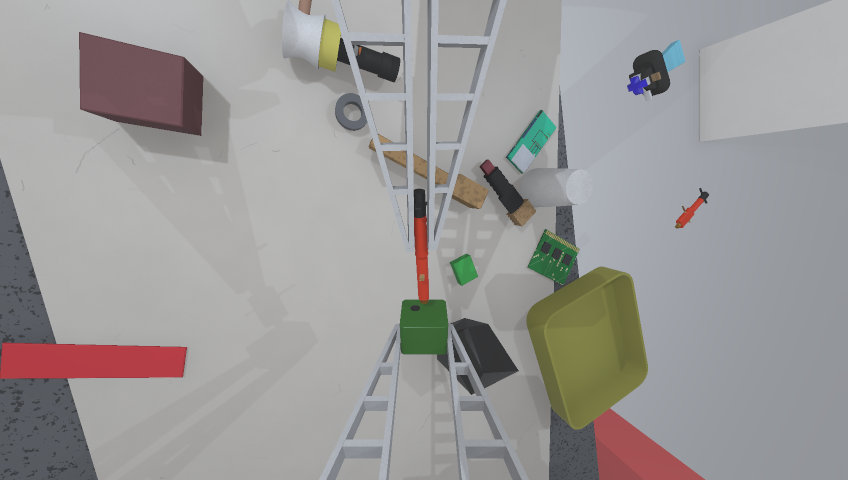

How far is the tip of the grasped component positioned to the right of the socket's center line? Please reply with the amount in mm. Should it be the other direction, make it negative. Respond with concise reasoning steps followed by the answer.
Leading end at [424, 301], socket at [415, 308]
Gap along the axis ≈ 4.3 mm
Pushed straight in, it lands at [424, 309]
Its miss has a component of 9.1 px to the right
Scale that way ≈ 2.1 px/mm
Offset = 9.1 / 2.1 = 4.3 mm
=> 4.3
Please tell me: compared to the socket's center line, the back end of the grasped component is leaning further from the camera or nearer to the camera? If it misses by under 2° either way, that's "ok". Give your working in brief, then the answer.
If it were straight, the grasped component would be seen about 53° from end-on
It's seen about 53° from end-on
Its back end leans 53 - 53 = 0°
=> ok
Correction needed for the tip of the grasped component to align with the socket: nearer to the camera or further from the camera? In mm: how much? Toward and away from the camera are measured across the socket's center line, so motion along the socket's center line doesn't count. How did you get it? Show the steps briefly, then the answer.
Leading end at [424, 301], socket at [415, 308]
Gap along the axis ≈ 4.3 mm
Pushed straight in, it lands at [424, 309]
Its miss has a component of 1.2 px nearer to the camera
Scale that way ≈ 1.33 px/mm
Offset = 1.2 / 1.33 = 0.9 mm
=> 0.9 mm further
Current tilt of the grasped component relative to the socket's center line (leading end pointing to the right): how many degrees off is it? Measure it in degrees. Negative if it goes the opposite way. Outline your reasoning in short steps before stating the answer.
Leading end at [424, 301]
50 mm back along its center line: [418, 199]
If it were straight, that would be at [424, 198]
The difference has a component of 5.7 px to the left
At about 2.52 px/mm, that's 5.7 / 2.52 = 2.3 mm
Its back end leans asin(2.3 / 50) = 3° that way, so its leading end points to the right
=> 3
